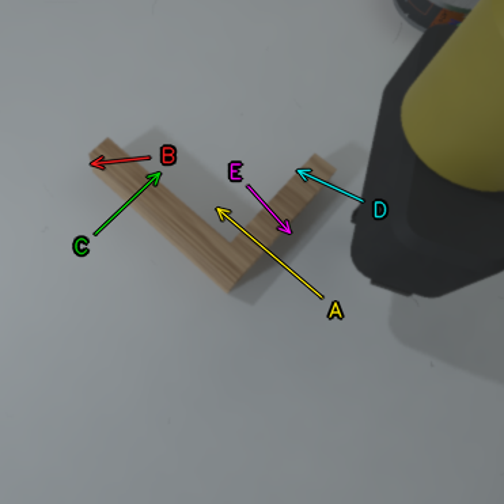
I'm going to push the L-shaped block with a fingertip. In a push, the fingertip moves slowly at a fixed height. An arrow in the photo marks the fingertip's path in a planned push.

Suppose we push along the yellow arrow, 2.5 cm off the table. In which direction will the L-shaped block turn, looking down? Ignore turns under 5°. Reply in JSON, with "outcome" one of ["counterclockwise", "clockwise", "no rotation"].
{"outcome": "no rotation"}
